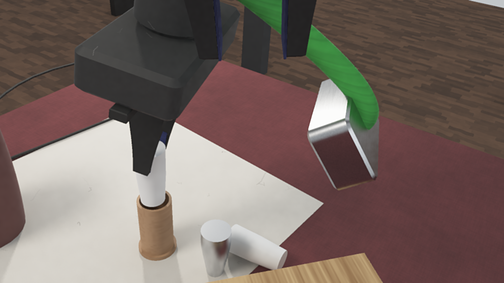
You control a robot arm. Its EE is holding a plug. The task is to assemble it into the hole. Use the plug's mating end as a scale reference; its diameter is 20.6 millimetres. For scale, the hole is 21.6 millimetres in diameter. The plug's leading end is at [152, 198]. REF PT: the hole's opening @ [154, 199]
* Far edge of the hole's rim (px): [153, 190]
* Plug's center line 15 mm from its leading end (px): [151, 182]
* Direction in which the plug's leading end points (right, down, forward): [-0.06, 0.82, 0.57]
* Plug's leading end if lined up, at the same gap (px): [154, 197]
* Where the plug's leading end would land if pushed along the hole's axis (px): [153, 201]
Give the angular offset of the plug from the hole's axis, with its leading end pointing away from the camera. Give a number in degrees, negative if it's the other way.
0
